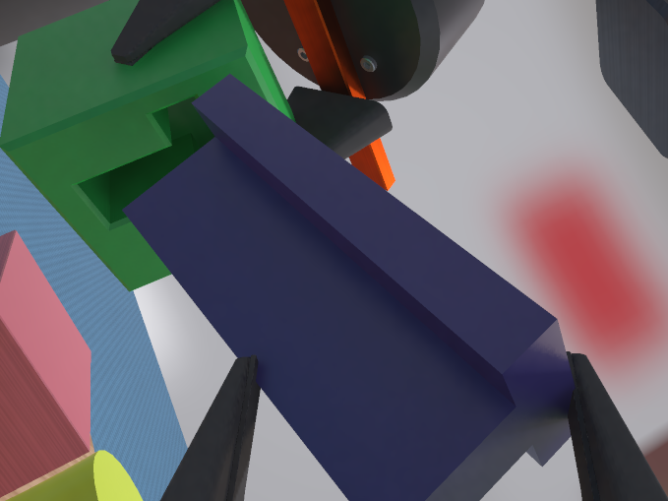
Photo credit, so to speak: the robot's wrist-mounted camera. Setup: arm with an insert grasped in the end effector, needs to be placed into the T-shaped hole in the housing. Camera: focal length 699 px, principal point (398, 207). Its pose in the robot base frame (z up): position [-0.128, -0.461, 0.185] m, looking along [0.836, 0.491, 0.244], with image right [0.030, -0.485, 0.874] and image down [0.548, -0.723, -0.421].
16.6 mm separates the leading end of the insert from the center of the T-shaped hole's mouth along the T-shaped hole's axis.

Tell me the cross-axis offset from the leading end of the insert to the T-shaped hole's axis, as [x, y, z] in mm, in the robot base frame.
[9.7, -0.2, -11.3]
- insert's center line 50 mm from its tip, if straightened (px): (241, 392)

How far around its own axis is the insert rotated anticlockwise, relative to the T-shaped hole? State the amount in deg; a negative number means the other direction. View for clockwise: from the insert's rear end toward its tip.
4

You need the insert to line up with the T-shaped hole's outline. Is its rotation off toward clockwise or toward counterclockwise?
It's off toward counterclockwise.
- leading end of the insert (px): (205, 179)

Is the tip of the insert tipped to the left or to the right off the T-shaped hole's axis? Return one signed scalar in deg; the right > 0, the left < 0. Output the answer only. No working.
-20

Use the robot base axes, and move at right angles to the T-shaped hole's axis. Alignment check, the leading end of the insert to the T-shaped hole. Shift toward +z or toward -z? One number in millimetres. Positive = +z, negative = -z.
-11.3

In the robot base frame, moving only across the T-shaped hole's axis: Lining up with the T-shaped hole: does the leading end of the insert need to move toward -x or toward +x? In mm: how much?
+x, 9.7 mm
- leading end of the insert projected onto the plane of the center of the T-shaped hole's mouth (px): (197, 130)

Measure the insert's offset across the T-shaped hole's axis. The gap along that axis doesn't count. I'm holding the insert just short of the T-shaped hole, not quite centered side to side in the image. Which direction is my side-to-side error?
Rightward.
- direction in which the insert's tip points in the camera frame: [-0.62, -0.47, 0.63]

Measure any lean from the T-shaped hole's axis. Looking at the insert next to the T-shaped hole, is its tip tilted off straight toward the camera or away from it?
Its tip is tilted off away from the camera.
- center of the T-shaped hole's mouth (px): (160, 180)

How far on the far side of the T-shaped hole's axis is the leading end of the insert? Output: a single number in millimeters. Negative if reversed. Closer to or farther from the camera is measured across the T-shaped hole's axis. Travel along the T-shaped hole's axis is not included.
-12.0

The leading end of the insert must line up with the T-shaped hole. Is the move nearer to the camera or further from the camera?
further

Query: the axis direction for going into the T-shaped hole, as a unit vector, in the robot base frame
[0.23, 0.96, 0.18]
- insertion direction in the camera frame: [-0.30, -0.64, 0.71]
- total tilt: 21°
